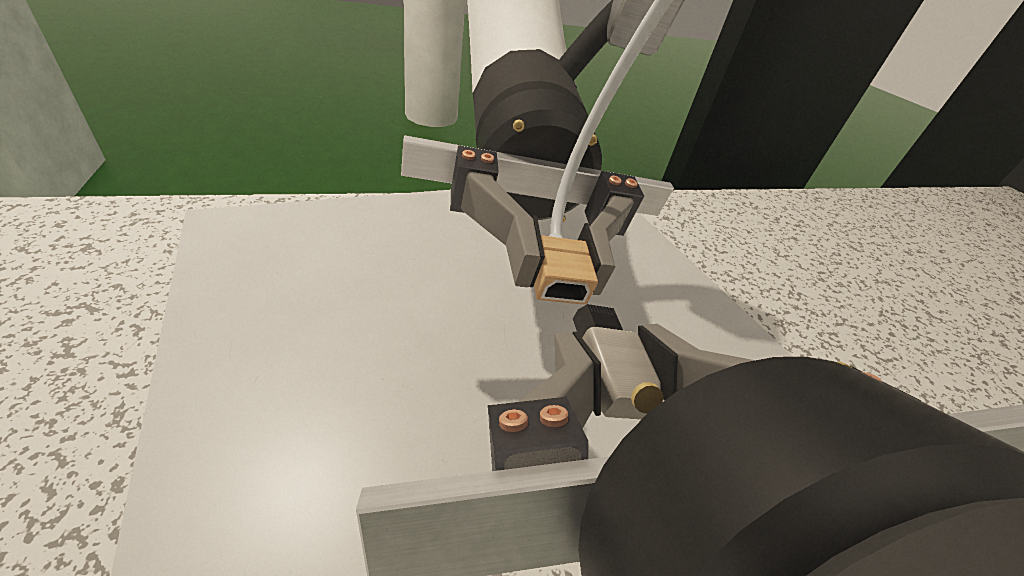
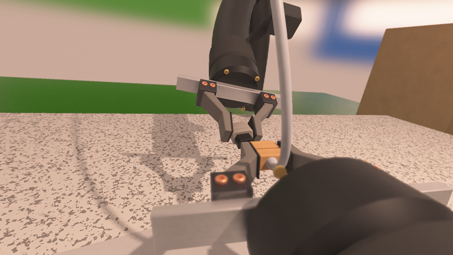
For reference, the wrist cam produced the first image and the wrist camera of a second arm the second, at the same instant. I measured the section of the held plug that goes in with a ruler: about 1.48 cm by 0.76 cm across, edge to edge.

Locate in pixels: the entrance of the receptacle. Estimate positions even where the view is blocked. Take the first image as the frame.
(567,291)
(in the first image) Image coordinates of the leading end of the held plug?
(595,313)
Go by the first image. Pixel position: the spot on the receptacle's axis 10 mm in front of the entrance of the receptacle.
(571,312)
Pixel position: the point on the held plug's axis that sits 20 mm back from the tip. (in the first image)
(613,358)
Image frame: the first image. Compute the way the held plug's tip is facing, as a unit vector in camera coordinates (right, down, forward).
[-0.13, -0.66, 0.74]
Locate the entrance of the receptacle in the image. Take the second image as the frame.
(260,148)
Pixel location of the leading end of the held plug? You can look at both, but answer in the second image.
(246,143)
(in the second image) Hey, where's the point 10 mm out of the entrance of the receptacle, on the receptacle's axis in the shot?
(257,143)
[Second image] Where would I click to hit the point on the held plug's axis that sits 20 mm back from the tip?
(241,134)
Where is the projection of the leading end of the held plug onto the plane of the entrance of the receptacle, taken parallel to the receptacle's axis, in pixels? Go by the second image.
(249,148)
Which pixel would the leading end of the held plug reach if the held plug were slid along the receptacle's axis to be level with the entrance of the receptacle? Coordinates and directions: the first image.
(590,293)
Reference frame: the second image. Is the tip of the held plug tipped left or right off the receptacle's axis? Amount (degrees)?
2.2 deg right
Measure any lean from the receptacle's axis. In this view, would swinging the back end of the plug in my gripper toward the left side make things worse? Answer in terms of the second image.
Yes
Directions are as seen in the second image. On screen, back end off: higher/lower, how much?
Higher, 4.8°
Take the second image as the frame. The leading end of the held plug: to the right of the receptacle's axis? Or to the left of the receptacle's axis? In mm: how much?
8.8 mm left
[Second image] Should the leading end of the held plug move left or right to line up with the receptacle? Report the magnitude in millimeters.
8.8 mm right
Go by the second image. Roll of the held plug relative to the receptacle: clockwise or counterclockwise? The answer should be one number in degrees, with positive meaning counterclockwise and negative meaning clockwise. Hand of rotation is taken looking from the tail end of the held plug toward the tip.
-5.3
